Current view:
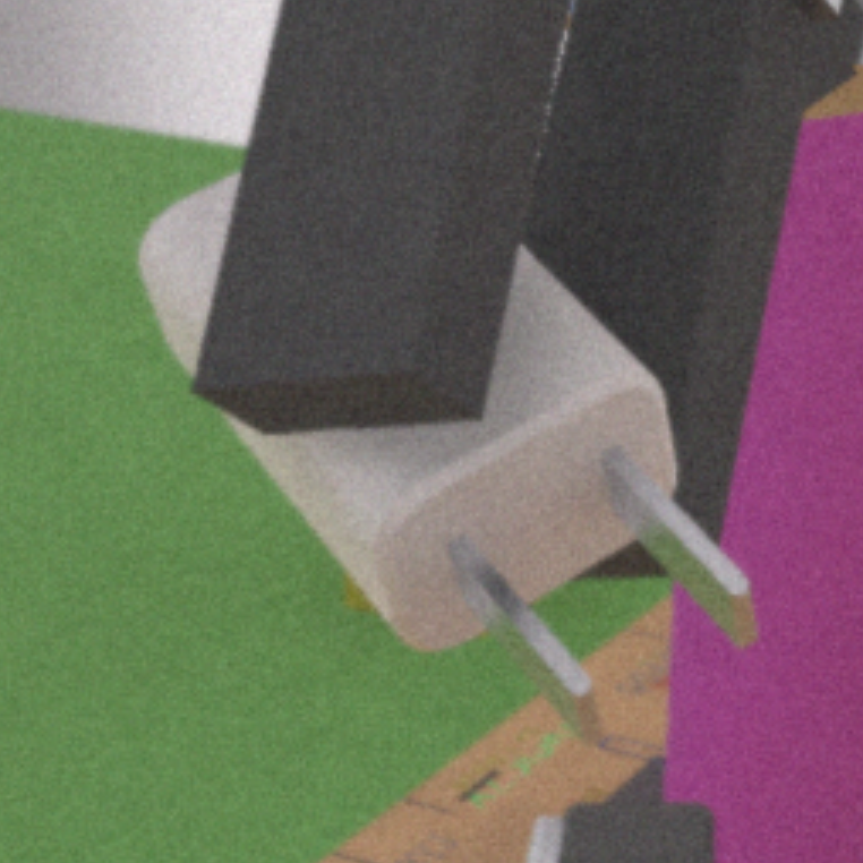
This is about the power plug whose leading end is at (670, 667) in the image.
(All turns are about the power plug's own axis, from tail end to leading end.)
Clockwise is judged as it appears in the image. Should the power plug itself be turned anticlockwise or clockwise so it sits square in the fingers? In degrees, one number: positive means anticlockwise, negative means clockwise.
+28
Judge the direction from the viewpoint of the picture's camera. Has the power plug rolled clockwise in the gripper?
Yes
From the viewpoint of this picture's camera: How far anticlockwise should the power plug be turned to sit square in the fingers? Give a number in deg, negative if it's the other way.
+28
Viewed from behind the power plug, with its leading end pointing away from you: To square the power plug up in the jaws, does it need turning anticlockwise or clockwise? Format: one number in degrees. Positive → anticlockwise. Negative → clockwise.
-28
